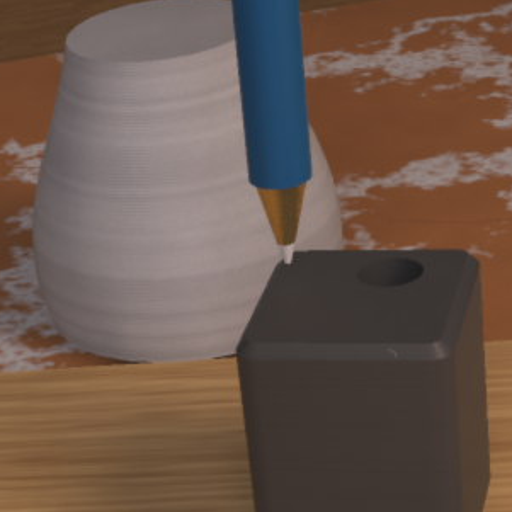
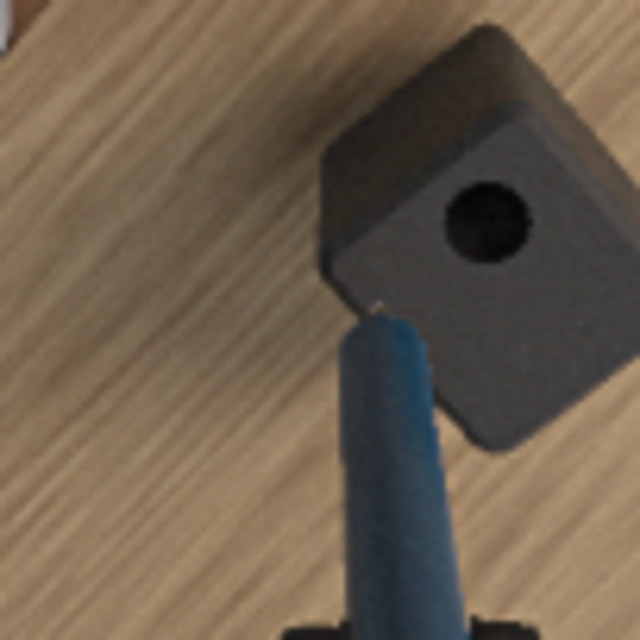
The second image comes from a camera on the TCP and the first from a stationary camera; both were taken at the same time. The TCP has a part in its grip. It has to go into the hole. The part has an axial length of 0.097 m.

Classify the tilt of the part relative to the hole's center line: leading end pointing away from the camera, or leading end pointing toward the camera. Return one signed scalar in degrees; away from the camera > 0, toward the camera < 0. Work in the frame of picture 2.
0.3

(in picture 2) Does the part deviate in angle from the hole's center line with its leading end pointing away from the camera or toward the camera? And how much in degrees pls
away, 0.3°

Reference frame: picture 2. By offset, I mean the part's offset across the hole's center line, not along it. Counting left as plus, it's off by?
15.4 mm

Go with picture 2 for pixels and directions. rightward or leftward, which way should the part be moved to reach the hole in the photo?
rightward

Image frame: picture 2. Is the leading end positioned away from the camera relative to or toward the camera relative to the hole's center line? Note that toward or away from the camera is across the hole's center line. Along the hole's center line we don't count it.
away

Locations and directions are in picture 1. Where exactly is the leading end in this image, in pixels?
x=287, y=262

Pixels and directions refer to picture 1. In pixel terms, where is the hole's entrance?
x=390, y=272

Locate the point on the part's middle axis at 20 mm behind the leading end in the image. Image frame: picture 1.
x=278, y=153

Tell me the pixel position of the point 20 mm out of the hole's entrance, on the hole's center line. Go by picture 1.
x=381, y=161

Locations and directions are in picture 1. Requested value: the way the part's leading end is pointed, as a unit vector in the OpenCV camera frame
[0.11, 0.84, 0.53]

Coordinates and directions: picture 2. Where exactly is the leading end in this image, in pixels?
x=377, y=307

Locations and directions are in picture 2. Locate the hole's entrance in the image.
x=487, y=223

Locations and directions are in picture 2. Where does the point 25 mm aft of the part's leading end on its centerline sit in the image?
x=384, y=388

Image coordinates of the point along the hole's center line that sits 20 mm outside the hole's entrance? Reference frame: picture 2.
x=501, y=280

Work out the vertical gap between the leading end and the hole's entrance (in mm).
1.5 mm

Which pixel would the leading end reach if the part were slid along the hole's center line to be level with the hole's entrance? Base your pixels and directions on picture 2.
x=377, y=303

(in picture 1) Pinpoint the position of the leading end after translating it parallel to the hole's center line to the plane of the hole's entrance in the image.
x=288, y=270

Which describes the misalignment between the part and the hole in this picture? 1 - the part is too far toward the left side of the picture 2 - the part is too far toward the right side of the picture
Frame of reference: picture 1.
1

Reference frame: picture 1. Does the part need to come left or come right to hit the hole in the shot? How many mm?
Right, 17.1 mm

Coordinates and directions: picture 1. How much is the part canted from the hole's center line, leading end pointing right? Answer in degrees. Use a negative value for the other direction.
-0.8
